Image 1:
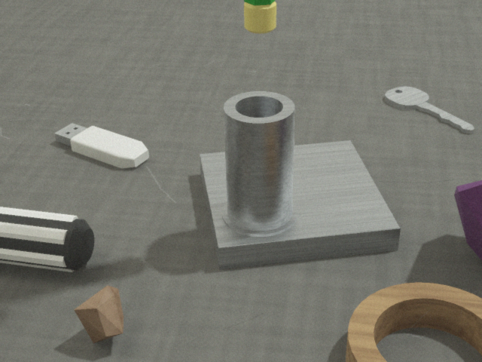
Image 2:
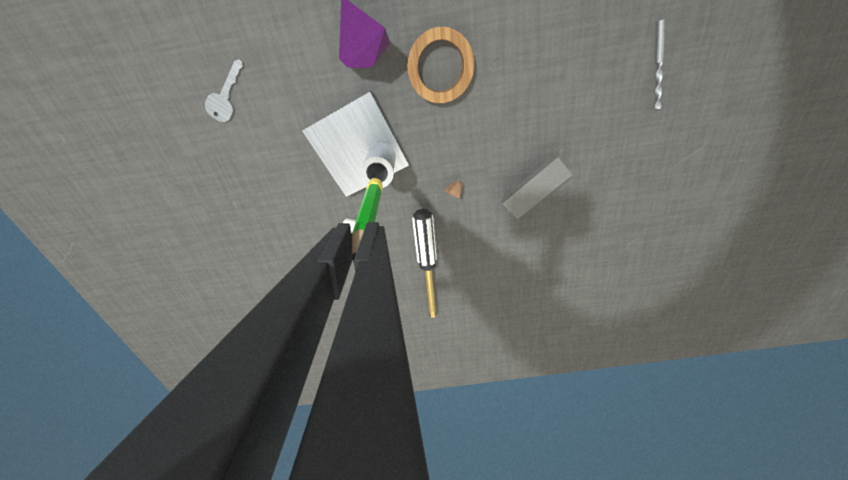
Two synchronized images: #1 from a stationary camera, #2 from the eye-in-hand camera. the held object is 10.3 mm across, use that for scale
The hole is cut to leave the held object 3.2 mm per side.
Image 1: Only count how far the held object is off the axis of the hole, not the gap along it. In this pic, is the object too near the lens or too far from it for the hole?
Too near
